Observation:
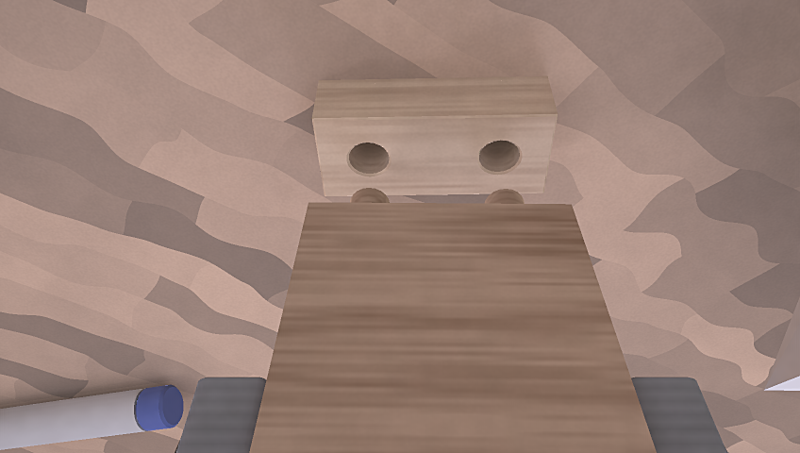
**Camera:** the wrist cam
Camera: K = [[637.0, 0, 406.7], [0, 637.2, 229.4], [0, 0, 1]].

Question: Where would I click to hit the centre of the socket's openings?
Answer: (434, 158)
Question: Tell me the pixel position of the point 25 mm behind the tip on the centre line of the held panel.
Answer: (440, 278)
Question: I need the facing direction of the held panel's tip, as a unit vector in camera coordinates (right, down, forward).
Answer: [0.01, -0.60, 0.80]
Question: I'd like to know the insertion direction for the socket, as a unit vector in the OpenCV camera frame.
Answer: [0.00, -0.72, 0.69]
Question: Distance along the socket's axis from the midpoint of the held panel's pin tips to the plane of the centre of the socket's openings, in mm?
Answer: 9.8 mm
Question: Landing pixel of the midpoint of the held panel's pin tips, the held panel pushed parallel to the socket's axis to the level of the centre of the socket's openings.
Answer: (435, 174)
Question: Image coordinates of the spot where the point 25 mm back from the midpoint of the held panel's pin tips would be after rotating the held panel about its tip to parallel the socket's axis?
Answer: (440, 292)
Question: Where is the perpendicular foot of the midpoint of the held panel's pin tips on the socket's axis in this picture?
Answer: (435, 188)
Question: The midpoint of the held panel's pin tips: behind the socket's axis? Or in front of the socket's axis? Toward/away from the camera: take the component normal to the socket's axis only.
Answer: behind
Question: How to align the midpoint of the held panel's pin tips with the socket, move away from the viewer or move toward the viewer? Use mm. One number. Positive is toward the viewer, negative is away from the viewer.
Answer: 4.7
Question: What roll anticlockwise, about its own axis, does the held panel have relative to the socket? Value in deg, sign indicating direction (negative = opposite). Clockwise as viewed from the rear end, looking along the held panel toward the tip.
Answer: -1
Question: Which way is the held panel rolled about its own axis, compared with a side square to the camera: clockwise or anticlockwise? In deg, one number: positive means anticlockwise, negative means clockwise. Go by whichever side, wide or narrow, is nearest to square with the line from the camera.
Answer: -4
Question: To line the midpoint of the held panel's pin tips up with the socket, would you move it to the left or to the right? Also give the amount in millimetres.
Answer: 0.2 mm left
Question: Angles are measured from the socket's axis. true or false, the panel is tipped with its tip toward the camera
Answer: false
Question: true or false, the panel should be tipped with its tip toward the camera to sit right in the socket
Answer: true
